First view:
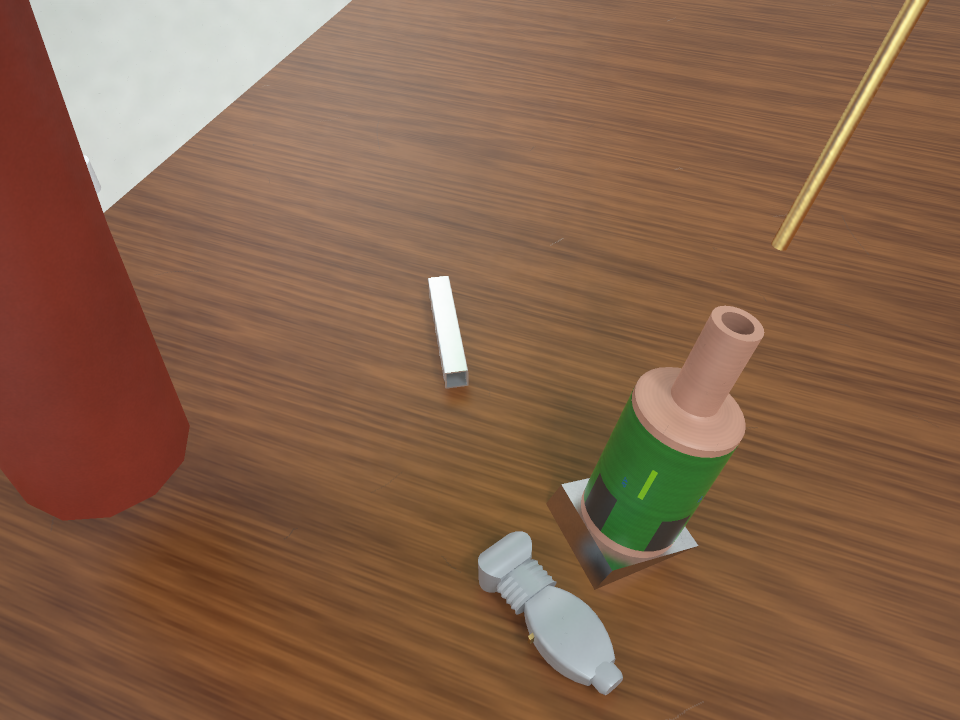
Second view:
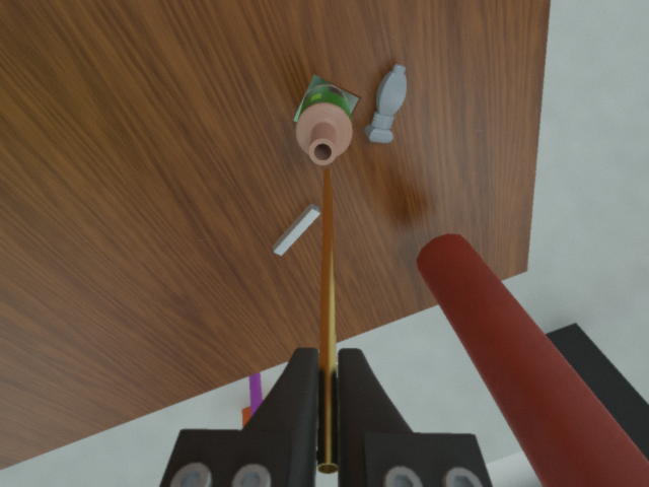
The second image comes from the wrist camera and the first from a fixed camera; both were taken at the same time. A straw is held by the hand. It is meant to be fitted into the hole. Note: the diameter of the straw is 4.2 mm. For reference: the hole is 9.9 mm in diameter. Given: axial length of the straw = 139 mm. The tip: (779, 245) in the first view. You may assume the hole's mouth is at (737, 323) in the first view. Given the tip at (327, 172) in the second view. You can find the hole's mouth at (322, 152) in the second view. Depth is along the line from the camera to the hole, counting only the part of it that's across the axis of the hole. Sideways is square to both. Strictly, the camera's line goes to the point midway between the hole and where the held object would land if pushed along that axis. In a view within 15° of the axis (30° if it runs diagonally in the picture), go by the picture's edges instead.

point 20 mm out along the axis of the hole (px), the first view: (769, 266)
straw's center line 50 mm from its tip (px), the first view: (885, 57)
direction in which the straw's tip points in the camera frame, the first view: [-0.21, 0.72, 0.66]
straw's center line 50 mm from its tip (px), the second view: (327, 224)
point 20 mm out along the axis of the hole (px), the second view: (321, 166)
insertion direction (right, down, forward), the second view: [0.01, -0.55, 0.84]
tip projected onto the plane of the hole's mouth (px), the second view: (328, 152)
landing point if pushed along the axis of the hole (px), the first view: (732, 327)
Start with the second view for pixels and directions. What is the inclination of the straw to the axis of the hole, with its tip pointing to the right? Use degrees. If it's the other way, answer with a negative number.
-1
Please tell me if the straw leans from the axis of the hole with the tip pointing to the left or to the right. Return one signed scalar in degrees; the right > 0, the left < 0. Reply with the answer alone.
-1
